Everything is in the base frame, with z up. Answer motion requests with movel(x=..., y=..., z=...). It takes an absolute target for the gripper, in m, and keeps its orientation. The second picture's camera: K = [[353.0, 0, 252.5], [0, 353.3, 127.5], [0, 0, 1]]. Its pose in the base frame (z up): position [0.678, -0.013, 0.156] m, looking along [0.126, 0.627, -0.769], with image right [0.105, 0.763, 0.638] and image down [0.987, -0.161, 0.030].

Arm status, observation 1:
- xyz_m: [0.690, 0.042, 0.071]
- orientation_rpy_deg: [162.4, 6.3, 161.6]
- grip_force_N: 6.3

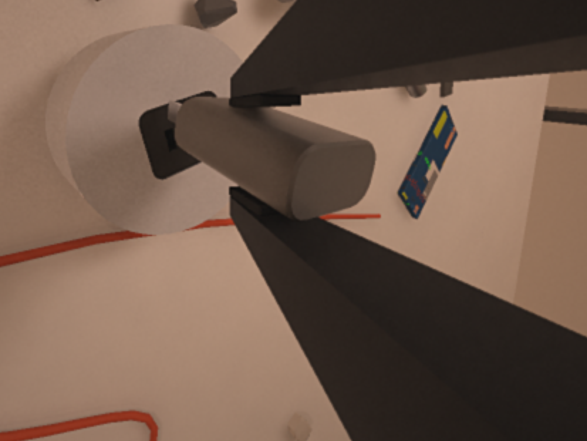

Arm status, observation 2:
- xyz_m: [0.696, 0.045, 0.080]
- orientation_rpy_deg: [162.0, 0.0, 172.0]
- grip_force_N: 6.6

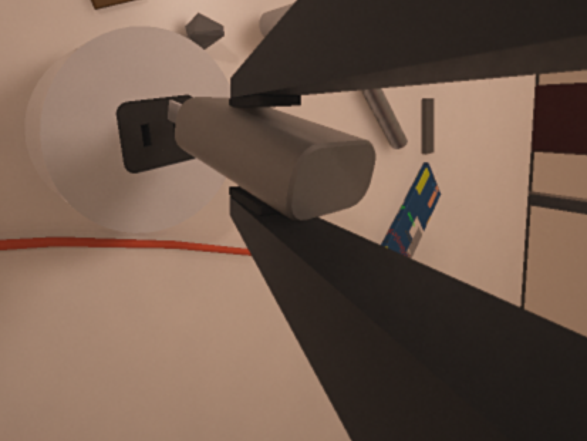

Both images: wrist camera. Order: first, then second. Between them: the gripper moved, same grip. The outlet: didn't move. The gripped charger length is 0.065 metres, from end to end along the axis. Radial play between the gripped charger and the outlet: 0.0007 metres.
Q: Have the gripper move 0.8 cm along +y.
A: movel(x=0.696, y=0.053, z=0.080)

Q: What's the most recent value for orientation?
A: [162.0, 0.0, 172.0]

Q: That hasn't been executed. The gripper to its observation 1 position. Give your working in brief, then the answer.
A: Now at [0.696, 0.045, 0.080]
Move by [-0.006, -0.003, -0.009]
x: 0.696 - 0.006 = 0.690
y: 0.045 - 0.003 = 0.042
z: 0.080 - 0.009 = 0.071
Answer: movel(x=0.690, y=0.042, z=0.071)
